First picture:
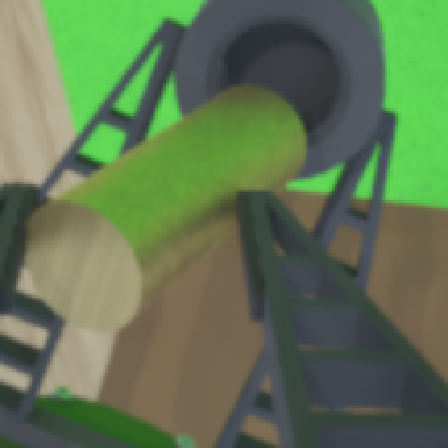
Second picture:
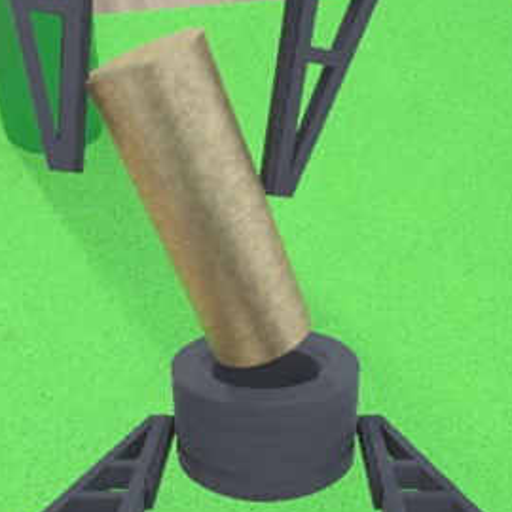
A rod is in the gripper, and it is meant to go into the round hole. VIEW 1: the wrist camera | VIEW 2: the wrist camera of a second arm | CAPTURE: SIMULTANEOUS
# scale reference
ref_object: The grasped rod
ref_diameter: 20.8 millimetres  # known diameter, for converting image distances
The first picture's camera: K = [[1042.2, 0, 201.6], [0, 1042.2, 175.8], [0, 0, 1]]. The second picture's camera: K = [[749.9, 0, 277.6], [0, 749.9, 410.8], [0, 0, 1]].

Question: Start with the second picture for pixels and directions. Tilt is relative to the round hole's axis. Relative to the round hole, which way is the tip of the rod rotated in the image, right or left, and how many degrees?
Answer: Right, 20 degrees

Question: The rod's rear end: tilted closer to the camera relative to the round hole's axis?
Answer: yes

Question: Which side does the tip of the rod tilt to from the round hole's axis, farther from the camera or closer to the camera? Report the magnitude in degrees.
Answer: farther, 9 degrees

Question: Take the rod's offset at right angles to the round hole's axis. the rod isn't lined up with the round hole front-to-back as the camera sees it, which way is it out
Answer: forward, toward the camera

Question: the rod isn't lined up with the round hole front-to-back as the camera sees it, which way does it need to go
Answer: back, away from the camera

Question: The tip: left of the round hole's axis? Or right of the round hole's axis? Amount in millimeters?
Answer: left, 1 mm
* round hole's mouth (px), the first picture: (277, 85)
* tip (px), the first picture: (254, 138)
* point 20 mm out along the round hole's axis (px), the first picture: (268, 123)
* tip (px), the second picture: (262, 334)
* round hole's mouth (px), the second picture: (265, 360)
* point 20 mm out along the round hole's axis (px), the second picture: (264, 269)
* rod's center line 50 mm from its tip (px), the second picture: (155, 83)
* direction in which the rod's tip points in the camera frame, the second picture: [0.33, 0.75, 0.57]
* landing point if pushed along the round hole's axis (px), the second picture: (262, 376)
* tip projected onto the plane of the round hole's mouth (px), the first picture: (259, 121)
